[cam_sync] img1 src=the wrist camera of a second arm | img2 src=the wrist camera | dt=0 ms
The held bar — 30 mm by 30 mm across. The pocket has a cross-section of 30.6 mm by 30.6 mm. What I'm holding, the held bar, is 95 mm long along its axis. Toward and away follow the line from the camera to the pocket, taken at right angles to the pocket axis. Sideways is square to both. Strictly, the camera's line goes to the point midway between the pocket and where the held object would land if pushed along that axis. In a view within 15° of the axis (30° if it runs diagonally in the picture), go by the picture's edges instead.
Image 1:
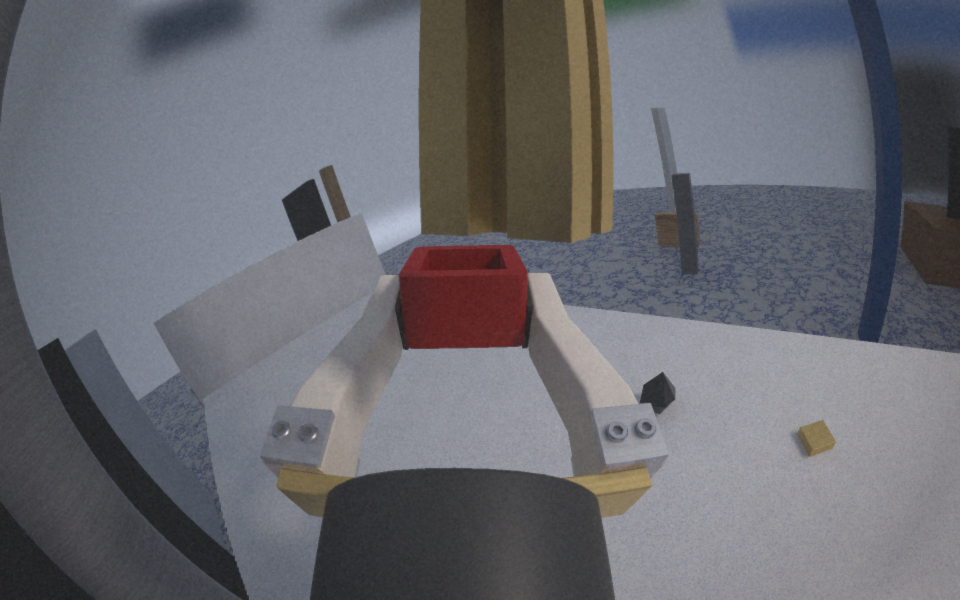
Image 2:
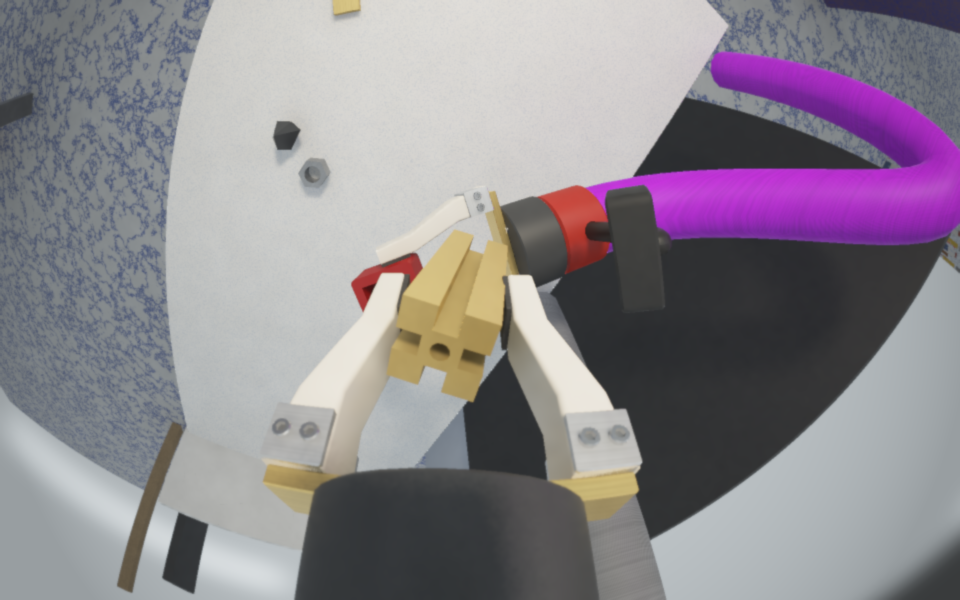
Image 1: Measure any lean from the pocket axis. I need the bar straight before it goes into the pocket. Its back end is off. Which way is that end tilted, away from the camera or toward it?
Away from the camera.
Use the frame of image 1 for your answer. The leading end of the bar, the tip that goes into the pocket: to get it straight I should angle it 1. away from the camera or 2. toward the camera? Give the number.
1
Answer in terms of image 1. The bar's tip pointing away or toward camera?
toward
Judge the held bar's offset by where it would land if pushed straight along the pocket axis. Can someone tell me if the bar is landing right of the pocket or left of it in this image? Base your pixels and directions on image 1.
It's landing right of it.
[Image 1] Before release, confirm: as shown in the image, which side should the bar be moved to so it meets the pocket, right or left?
Left
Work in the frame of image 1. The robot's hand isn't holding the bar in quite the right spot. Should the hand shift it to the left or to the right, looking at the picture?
It should shift it to the left.
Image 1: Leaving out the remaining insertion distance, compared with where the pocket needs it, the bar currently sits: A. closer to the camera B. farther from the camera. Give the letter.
A
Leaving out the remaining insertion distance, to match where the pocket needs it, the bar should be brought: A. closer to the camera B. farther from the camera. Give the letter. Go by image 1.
B
